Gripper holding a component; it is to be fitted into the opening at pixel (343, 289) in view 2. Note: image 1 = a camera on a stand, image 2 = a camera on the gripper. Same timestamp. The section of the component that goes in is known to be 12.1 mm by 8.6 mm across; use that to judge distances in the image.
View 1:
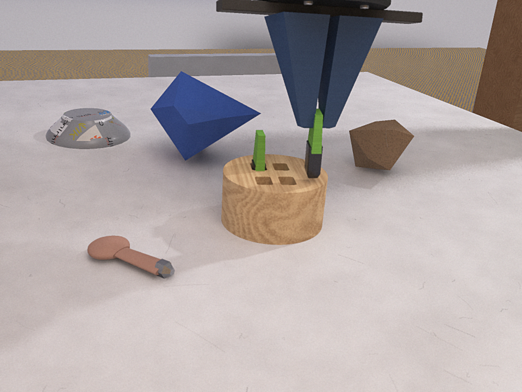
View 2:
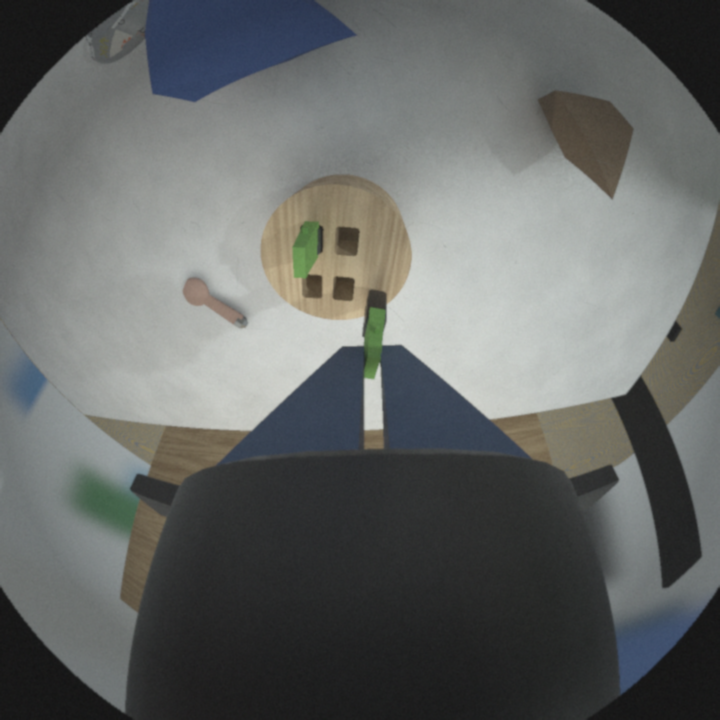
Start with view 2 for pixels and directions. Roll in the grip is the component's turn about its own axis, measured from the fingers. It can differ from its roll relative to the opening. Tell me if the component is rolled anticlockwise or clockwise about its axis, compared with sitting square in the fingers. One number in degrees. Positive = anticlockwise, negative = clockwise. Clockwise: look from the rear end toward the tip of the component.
-11.1
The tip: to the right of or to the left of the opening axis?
Right
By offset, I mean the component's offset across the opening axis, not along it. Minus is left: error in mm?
16 mm
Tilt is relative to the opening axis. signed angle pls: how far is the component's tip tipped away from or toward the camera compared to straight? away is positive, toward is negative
-3.5°
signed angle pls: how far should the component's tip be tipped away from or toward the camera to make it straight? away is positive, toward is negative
+3.5°
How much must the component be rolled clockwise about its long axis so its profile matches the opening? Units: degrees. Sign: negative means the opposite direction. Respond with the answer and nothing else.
-2.9
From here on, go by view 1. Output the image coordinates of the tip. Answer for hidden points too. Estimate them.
[311, 175]
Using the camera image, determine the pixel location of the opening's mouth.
[287, 180]
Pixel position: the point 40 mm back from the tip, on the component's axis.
[317, 116]
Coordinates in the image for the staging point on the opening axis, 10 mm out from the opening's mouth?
[288, 166]
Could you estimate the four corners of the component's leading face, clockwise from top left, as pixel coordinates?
[305, 172], [315, 172], [317, 178], [308, 178]
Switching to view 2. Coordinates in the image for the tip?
[375, 297]
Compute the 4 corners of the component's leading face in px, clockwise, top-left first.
[370, 288], [384, 291], [380, 305], [367, 303]
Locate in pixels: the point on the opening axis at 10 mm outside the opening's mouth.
[341, 300]
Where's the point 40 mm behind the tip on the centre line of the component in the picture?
[371, 363]
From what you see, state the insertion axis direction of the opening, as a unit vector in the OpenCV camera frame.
[0.04, -0.73, 0.68]
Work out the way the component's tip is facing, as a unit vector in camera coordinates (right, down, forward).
[0.08, -0.77, 0.63]
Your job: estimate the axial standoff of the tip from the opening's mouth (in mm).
4 mm
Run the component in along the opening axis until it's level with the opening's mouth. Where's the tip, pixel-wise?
[375, 292]
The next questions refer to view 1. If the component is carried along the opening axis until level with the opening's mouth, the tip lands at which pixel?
[311, 181]
